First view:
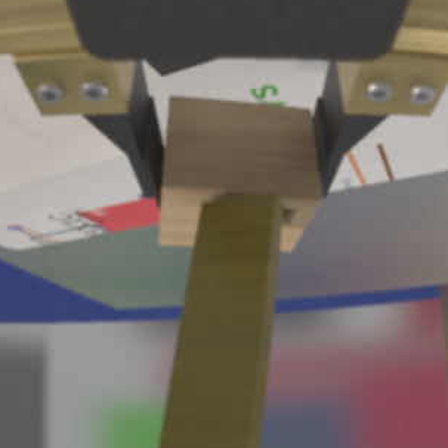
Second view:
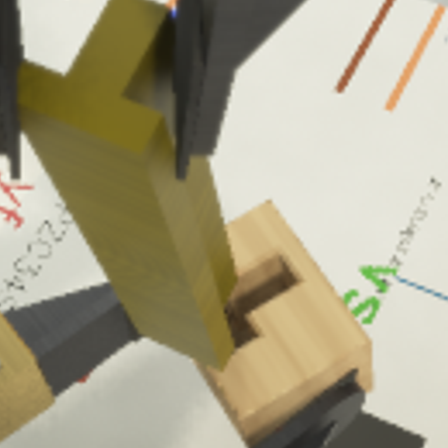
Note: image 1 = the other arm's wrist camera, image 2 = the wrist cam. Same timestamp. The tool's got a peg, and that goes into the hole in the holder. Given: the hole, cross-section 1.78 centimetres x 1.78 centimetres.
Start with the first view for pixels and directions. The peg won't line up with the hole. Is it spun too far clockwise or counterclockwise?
It's spun 32.9° too far counterclockwise.
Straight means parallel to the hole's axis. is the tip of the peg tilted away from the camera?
yes
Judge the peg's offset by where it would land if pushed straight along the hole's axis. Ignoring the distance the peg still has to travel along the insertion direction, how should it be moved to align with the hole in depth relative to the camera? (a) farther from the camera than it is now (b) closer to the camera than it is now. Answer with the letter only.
a
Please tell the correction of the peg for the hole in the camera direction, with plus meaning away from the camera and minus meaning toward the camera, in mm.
+10 mm
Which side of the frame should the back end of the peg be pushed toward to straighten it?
Right
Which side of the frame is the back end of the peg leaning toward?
Left
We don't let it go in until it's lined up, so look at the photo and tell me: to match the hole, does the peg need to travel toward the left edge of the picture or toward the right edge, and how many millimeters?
Toward the left edge, 1 mm
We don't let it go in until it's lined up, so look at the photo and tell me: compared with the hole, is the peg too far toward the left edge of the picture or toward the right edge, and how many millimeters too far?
Toward the right edge, 1 mm
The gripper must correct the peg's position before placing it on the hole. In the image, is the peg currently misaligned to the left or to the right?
To the right
